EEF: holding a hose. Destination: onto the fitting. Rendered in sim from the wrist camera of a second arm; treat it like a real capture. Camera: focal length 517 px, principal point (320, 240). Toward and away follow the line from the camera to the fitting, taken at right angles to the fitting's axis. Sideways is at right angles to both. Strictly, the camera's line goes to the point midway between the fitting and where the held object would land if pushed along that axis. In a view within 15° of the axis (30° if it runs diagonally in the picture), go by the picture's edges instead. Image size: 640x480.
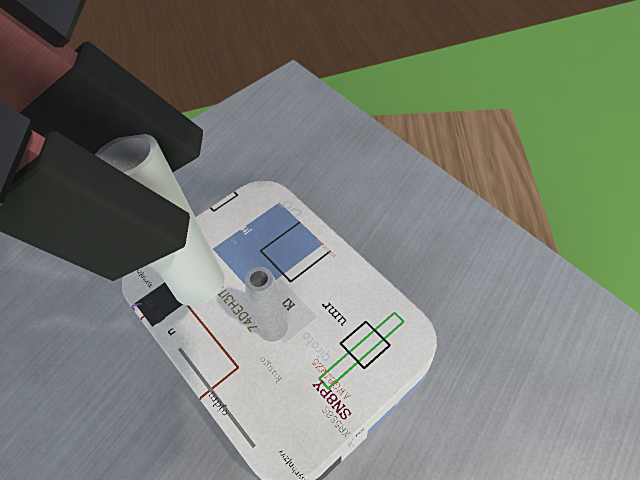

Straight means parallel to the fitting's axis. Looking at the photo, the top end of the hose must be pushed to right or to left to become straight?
right
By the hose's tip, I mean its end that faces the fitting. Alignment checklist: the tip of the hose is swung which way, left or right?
right
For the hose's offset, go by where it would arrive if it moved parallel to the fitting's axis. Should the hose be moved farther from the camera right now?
Yes
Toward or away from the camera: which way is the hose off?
Toward the camera
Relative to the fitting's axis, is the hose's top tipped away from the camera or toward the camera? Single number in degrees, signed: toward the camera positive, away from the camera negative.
-10
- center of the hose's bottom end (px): (199, 284)
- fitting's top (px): (258, 278)
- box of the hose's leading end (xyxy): [174, 263, 224, 306]
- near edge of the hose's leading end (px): (205, 303)
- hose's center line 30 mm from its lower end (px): (139, 182)
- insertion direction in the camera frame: [0.04, 0.55, 0.84]
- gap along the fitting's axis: 9.0 mm
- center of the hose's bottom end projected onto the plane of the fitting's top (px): (208, 303)
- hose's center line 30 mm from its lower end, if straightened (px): (157, 198)
